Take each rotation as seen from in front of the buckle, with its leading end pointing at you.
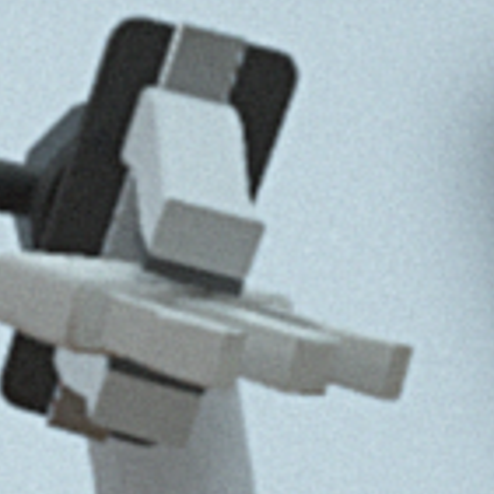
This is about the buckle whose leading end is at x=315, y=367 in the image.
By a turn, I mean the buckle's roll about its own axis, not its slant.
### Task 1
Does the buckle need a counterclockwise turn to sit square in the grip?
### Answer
no
